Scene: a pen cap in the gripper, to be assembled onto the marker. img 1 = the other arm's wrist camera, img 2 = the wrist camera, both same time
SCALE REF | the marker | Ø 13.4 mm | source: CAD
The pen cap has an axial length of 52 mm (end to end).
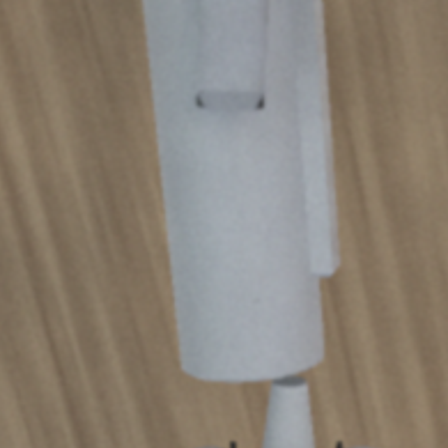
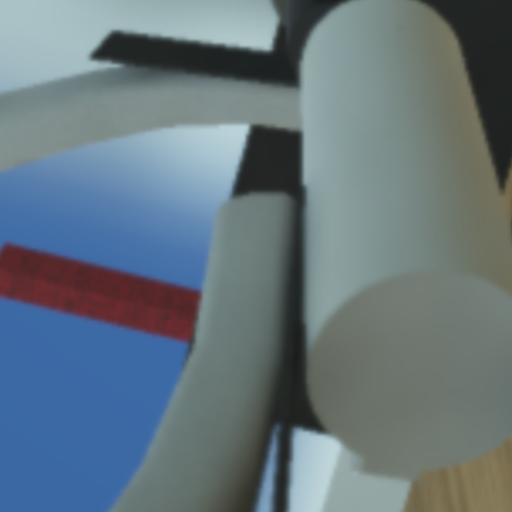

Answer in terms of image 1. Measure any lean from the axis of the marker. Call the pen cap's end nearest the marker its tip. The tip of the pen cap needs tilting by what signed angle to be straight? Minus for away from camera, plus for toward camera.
-2°
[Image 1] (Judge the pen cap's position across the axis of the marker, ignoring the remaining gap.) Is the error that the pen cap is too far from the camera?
Yes
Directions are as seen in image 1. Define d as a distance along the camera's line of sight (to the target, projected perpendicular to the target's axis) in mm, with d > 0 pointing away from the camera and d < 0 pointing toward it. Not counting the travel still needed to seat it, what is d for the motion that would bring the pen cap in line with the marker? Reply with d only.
-5
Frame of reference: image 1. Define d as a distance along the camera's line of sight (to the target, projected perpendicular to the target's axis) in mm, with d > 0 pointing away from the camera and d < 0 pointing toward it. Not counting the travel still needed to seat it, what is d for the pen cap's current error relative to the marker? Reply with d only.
5
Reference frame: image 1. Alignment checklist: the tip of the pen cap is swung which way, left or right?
right
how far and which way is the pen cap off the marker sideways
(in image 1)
4 mm left
